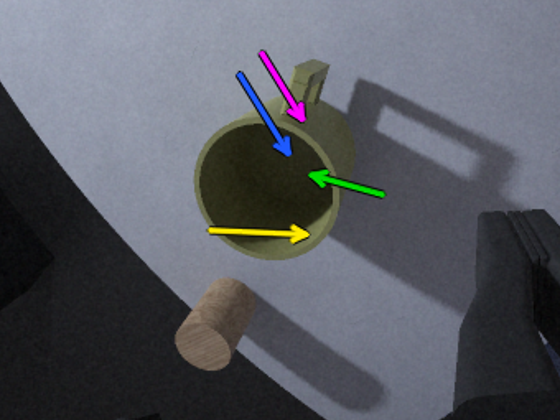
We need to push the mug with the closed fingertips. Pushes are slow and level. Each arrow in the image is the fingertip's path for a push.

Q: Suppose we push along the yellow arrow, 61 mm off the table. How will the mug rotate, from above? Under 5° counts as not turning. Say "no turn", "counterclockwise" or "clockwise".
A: counterclockwise
